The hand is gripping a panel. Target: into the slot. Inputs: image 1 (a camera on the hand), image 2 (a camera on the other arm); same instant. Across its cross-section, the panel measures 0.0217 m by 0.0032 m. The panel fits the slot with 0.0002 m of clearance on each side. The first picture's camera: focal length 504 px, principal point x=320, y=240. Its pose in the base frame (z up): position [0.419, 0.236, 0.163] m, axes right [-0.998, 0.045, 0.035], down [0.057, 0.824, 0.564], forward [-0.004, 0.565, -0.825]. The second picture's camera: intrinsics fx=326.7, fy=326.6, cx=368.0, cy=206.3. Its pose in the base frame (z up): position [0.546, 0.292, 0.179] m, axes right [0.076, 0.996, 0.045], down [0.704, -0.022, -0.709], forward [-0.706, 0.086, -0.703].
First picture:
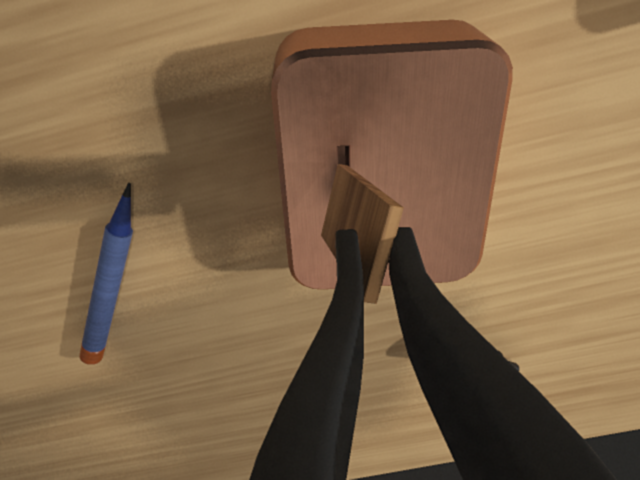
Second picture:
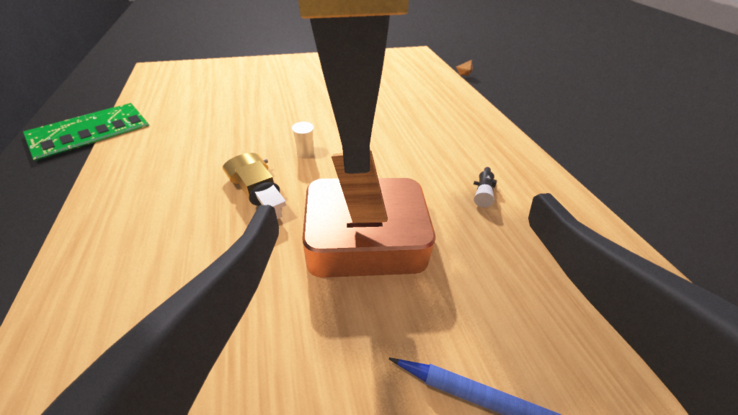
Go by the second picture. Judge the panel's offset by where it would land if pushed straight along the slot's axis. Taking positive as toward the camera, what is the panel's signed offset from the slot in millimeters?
+3 mm
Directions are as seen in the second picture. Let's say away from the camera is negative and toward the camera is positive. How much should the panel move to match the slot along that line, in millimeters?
-3 mm
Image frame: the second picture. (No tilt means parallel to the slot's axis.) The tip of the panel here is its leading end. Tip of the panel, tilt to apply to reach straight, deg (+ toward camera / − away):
-8°
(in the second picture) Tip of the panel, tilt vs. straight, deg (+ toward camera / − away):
8°
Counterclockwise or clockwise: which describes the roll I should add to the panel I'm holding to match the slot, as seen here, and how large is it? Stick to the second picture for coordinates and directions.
Counterclockwise, 17°.
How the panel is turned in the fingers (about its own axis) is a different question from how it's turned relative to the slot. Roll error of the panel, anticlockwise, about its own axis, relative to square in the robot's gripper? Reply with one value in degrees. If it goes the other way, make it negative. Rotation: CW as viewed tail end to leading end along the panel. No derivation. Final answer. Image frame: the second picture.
-16
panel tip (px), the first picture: x=334, y=201
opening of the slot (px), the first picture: x=344, y=180
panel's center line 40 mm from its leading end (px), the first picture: x=374, y=246
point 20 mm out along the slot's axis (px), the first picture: x=349, y=215
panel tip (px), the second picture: x=370, y=220
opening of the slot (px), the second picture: x=364, y=224
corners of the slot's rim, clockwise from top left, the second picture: x=346, y=223, x=381, y=222, x=382, y=226, x=347, y=227
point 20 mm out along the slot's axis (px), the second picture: x=365, y=201
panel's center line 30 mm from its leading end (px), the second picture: x=358, y=179
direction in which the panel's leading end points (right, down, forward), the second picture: [0.22, 0.79, 0.57]
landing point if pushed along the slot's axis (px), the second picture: x=369, y=228
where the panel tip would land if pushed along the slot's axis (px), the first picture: x=332, y=189
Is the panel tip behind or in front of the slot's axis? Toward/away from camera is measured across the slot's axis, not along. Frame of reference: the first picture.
behind
